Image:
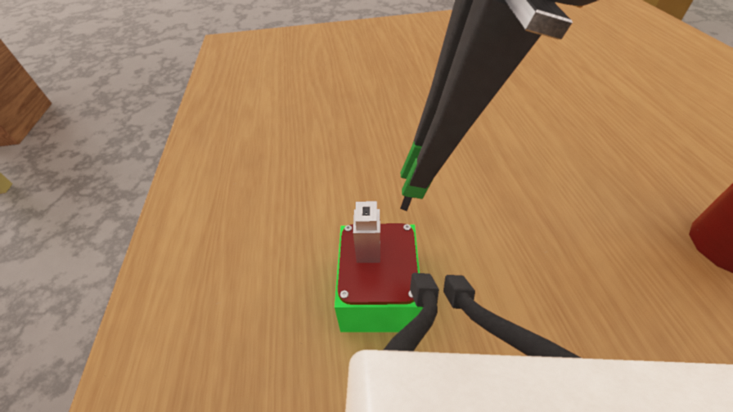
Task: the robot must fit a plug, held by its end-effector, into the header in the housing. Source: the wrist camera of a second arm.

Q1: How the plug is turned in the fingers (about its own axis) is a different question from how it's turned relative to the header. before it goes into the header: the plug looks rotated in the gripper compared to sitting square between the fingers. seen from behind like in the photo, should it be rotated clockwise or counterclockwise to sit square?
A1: counterclockwise

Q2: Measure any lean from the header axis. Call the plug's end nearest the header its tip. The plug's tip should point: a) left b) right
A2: b

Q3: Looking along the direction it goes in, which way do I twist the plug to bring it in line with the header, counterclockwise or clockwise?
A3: Twist it 20° counterclockwise.

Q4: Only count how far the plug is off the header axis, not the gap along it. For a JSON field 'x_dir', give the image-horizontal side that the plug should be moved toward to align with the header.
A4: left

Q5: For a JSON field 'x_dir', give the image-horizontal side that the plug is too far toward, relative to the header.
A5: right

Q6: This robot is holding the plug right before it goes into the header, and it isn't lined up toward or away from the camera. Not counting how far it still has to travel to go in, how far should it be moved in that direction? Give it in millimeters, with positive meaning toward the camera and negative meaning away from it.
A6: -2.9 mm

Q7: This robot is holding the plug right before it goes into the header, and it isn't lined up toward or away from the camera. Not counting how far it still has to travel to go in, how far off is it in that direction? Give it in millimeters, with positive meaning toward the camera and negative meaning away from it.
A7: +2.9 mm
